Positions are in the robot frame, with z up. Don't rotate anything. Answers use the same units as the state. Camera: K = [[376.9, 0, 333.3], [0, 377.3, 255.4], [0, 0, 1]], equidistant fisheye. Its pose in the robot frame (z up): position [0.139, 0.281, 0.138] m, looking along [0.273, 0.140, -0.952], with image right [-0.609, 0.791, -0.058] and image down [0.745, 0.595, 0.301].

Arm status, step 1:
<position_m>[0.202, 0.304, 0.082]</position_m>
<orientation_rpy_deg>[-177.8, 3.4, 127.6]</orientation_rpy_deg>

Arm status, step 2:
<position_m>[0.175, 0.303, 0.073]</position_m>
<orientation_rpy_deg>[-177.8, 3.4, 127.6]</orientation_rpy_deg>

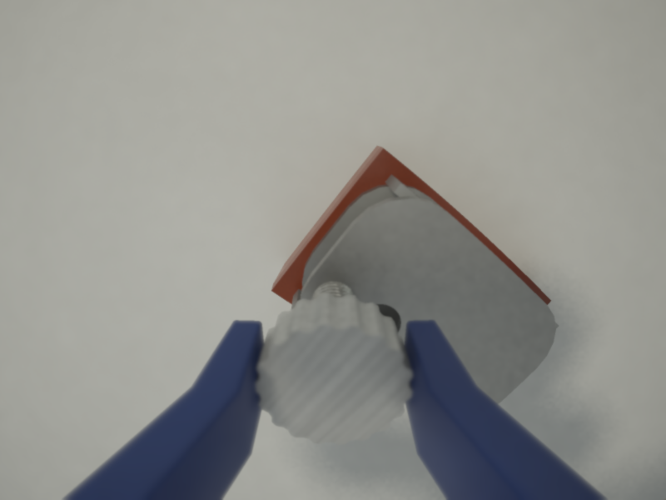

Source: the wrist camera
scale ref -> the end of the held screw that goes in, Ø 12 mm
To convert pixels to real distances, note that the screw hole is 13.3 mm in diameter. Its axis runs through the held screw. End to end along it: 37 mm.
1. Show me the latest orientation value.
[-177.8, 3.4, 127.6]
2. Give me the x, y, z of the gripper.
[0.175, 0.303, 0.073]
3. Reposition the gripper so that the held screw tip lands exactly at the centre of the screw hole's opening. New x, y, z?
[0.174, 0.317, 0.071]
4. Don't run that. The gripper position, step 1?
[0.202, 0.304, 0.082]
